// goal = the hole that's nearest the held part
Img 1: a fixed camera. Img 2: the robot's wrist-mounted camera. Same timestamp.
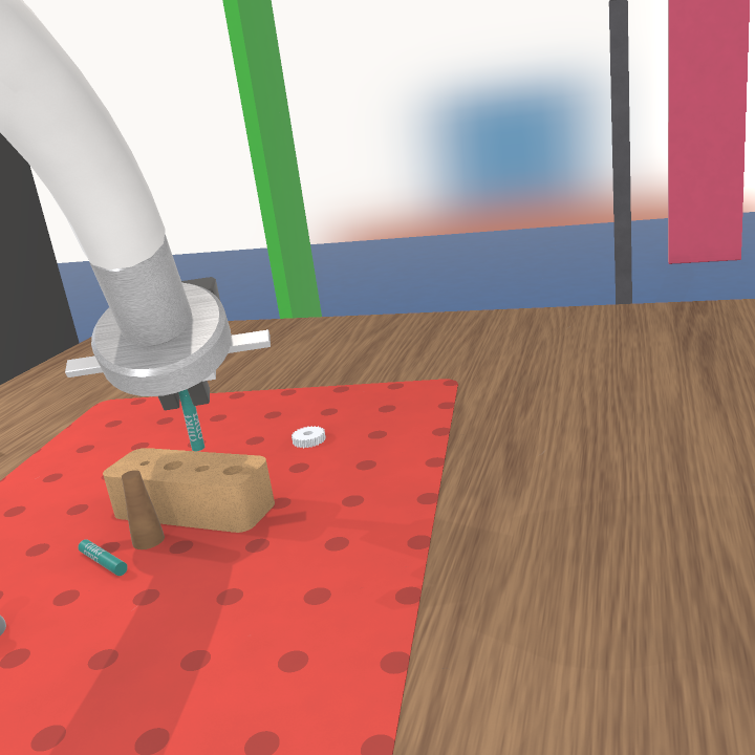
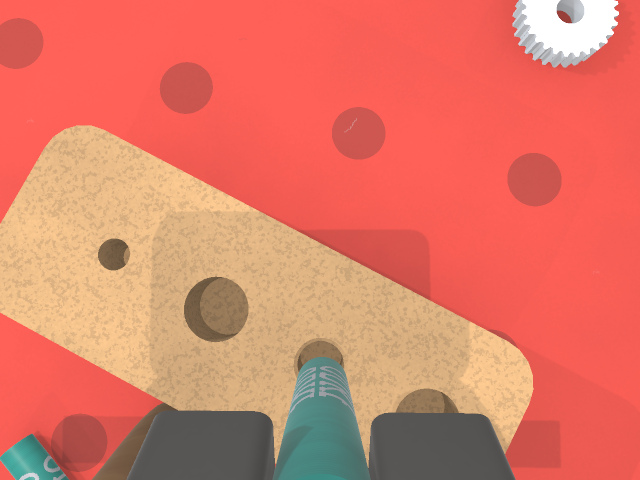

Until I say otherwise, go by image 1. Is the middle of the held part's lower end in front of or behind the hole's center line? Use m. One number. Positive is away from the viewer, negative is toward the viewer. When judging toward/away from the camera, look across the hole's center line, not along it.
-0.0002

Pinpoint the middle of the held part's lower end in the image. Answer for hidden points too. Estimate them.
(198, 448)

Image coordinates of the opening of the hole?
(202, 467)

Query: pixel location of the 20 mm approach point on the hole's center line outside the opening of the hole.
(196, 443)

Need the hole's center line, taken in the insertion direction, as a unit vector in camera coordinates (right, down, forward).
[0.13, 0.93, 0.35]

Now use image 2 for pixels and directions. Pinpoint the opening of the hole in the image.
(320, 365)

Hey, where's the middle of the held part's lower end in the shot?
(322, 382)

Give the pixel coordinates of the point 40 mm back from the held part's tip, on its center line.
(321, 474)

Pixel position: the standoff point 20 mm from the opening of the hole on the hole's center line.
(320, 386)

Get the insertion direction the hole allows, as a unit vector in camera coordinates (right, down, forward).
[0.00, 0.08, 1.00]

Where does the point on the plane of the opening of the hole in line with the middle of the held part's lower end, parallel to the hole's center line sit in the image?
(322, 365)

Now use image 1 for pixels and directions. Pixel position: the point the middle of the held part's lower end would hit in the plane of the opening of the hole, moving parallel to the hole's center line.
(203, 467)

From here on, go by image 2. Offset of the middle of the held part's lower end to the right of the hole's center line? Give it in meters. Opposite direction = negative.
0.0003

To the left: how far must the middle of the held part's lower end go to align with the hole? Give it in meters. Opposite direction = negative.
0.0003
